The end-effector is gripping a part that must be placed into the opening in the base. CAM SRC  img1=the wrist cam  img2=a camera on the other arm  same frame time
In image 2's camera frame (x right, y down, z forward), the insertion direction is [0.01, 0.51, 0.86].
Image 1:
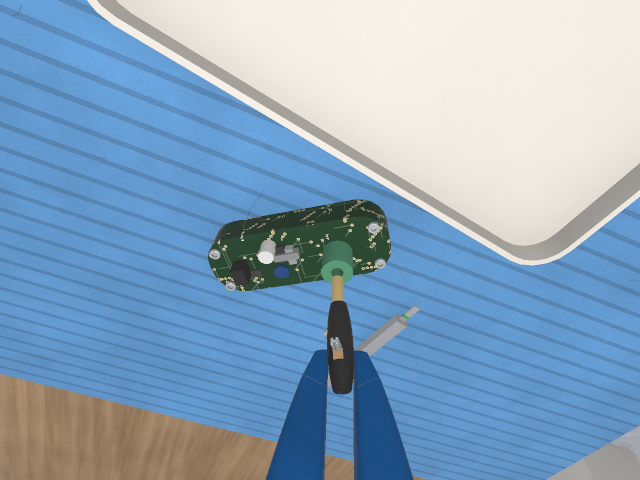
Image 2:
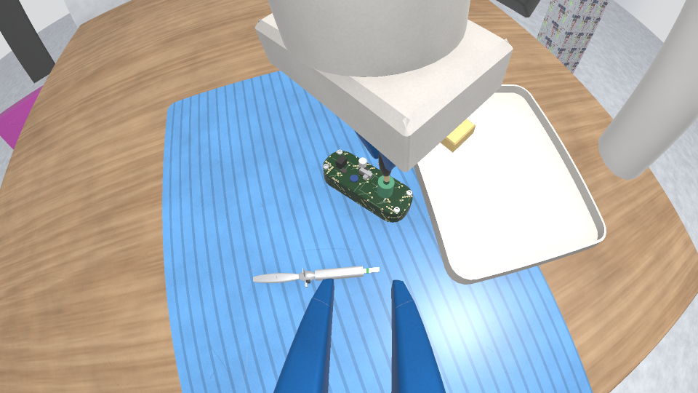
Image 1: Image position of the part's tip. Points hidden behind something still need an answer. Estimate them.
[337, 278]
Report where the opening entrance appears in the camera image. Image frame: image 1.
[337, 272]
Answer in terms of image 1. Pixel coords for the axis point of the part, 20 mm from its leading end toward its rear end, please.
[339, 325]
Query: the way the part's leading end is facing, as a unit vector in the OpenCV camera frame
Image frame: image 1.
[-0.01, -0.75, 0.66]
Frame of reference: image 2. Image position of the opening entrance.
[386, 181]
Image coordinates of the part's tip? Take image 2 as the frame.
[386, 179]
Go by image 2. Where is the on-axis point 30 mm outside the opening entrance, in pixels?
[390, 156]
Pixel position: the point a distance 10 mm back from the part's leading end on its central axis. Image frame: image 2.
[386, 173]
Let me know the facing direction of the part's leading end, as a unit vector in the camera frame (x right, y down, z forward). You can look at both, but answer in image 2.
[0.14, 0.35, 0.93]
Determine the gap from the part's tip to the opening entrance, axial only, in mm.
3.1
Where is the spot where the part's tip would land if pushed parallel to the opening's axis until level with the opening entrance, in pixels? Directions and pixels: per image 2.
[386, 181]
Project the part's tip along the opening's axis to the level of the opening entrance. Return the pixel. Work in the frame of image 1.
[337, 272]
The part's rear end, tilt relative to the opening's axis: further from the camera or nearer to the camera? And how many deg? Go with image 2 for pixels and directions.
12 degrees nearer
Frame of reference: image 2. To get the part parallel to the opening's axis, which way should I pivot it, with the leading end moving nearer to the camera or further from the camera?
nearer
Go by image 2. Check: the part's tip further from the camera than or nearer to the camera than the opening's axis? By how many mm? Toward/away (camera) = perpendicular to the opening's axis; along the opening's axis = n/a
0.0 mm
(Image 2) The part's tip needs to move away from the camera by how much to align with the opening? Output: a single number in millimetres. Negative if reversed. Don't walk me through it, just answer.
0.0
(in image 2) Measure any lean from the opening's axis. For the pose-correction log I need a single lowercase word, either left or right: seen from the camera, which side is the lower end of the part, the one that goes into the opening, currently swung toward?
right
